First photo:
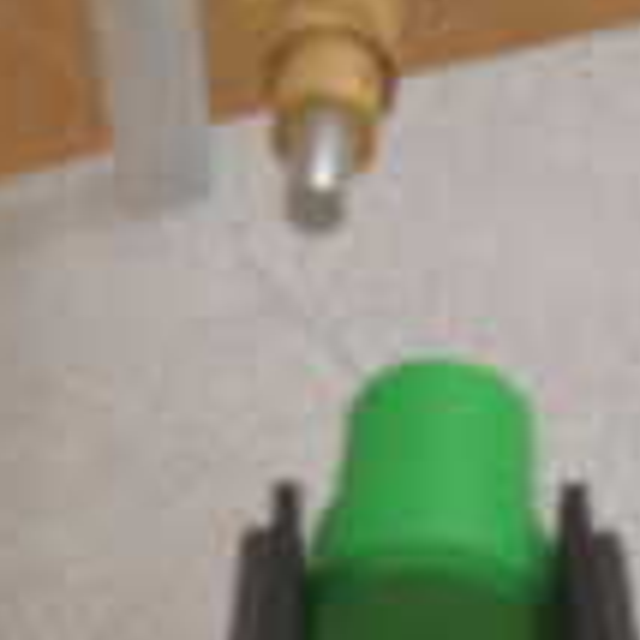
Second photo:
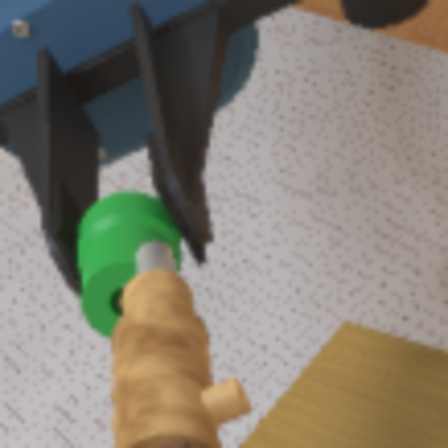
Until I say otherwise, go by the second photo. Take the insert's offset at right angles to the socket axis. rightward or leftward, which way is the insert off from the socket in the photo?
rightward
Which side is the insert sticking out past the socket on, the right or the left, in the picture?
right
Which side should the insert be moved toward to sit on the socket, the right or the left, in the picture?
left
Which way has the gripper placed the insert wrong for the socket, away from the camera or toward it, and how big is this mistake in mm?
Toward the camera, 18.7 mm.
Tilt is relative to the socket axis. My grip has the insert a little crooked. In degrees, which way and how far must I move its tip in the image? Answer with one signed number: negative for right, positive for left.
-2°
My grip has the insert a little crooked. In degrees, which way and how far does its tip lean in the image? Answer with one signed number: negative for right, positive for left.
2°
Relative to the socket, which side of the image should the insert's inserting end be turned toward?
Right
